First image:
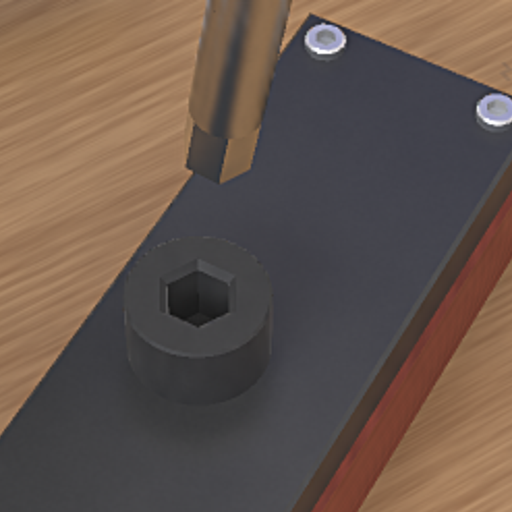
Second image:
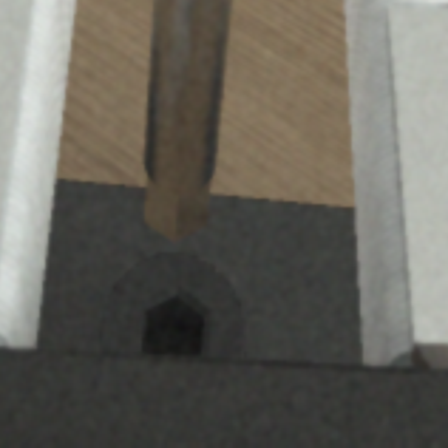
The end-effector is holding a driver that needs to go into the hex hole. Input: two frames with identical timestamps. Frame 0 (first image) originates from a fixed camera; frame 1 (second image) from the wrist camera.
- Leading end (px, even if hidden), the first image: [216, 155]
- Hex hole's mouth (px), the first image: [197, 293]
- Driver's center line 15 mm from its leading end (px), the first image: [232, 80]
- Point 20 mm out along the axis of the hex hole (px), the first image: [195, 197]
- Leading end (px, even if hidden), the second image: [175, 209]
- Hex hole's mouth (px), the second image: [172, 330]
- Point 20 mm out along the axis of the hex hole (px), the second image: [173, 269]
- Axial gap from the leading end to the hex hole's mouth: 29.8 mm
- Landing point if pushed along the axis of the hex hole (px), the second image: [175, 305]
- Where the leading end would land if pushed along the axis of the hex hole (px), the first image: [218, 303]

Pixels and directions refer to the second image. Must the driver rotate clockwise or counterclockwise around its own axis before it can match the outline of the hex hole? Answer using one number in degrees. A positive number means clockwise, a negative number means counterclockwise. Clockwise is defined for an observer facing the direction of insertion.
+3

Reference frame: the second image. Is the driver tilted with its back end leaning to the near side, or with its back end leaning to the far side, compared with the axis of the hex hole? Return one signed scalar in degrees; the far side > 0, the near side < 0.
+9

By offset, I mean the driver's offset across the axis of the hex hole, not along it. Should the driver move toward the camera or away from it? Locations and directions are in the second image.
toward

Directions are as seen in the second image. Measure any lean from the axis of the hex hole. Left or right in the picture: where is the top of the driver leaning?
Right
